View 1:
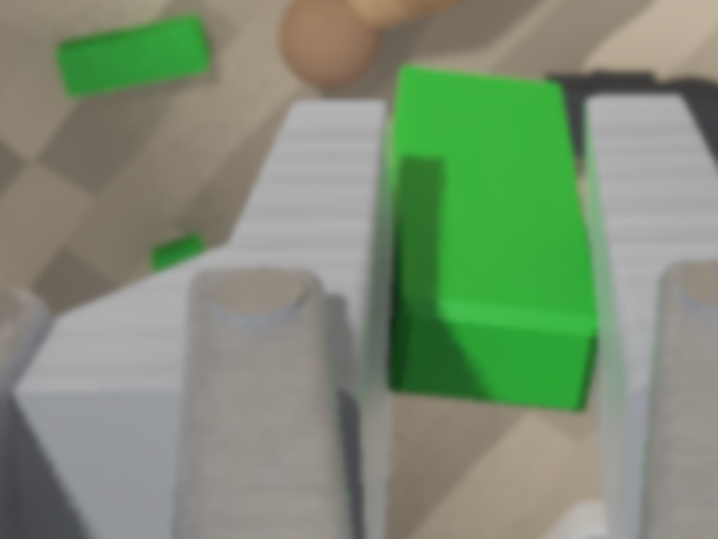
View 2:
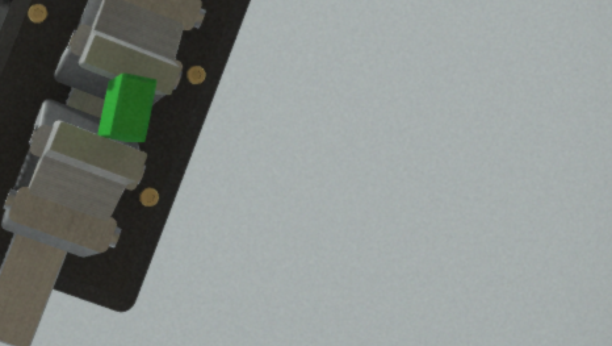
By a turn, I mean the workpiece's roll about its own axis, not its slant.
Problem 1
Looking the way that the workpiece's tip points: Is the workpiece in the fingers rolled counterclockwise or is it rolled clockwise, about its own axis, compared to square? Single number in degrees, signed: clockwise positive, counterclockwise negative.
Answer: 9

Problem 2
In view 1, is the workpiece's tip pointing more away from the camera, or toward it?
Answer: Away

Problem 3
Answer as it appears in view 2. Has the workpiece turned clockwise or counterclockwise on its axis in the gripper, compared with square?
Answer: Counterclockwise

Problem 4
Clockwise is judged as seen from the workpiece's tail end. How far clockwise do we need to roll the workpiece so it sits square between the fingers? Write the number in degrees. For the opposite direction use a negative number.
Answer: -9

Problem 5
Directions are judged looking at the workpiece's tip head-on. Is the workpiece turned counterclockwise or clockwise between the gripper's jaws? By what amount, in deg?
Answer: Counterclockwise, 9°
